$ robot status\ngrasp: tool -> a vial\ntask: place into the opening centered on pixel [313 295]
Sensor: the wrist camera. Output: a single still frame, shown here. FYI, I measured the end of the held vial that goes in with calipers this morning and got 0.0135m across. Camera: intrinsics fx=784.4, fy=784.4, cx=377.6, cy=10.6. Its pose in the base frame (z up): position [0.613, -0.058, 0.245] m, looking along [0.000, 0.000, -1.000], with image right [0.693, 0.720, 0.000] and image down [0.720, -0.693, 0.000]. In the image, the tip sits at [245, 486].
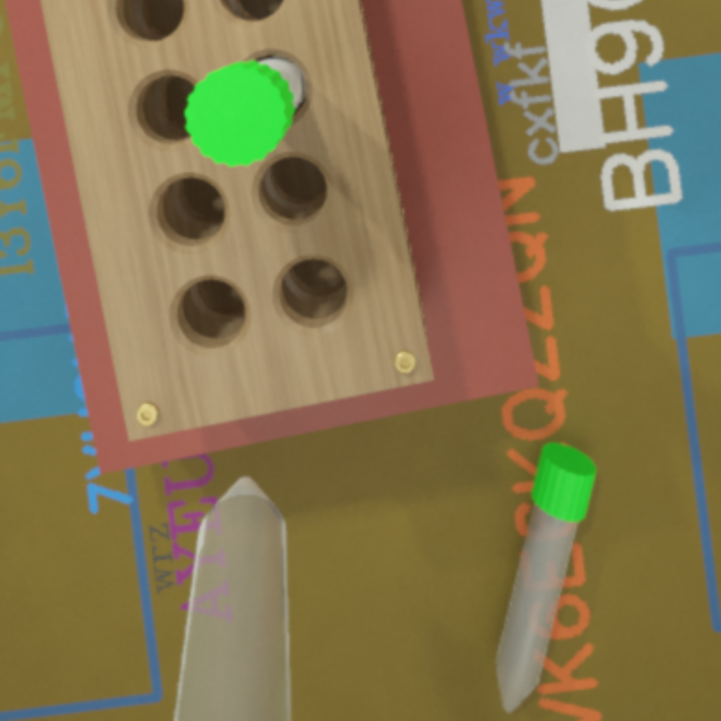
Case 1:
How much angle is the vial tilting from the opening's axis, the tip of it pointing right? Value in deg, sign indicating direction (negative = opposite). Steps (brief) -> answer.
Tip at [245, 486]
30 mm back along its center line: [237, 630]
If it were straight, that would be at [206, 622]
The difference has a component of 31.7 px right
At about 7.5 px/mm, that's 31.7 / 7.5 = 4.2 mm
Its back end leans asin(4.2 / 30) = 8° that way, so its tip points left
=> -8

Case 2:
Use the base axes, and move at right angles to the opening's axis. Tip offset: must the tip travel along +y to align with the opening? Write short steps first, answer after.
Move right ≈ 3.5 mm, along [0.85, 0.52, 0.00]
Move farther from the camera ≈ -19.3 mm, along [0.52, -0.85, 0.00]
y: 3.5 × 0.52 + -19.3 × -0.85 = 18.2 mm
=> yes

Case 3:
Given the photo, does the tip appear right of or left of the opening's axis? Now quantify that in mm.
left, 3.5 mm

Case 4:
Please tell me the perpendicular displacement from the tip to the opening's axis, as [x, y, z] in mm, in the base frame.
[-7.1, 18.3, 0.0]

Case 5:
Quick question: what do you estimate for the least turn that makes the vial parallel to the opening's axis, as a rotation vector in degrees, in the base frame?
[4, -7, 0]

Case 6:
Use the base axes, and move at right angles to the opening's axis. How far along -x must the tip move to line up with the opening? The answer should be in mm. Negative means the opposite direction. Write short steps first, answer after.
Move right ≈ 3.5 mm, along [0.85, 0.52, 0.00]
Move farther from the camera ≈ -19.3 mm, along [0.52, -0.85, 0.00]
x: 3.5 × 0.85 + -19.3 × 0.52 = -7.1 mm
=> 7.1

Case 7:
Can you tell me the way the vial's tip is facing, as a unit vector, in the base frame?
[-0.12, -0.07, -0.99]

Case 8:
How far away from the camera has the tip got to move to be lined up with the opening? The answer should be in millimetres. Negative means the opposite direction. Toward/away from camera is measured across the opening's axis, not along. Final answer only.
-19.3

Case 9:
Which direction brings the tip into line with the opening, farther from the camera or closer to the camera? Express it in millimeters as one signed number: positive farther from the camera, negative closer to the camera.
-19.3

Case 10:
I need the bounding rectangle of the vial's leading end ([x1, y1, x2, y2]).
[235, 476, 254, 496]

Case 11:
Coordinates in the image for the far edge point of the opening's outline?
[304, 329]

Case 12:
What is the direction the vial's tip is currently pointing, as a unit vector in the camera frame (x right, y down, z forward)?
[-0.13, -0.04, 0.99]

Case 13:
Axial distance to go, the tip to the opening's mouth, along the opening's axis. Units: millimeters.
41.1 mm

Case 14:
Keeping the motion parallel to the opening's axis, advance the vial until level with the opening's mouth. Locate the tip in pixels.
[276, 375]
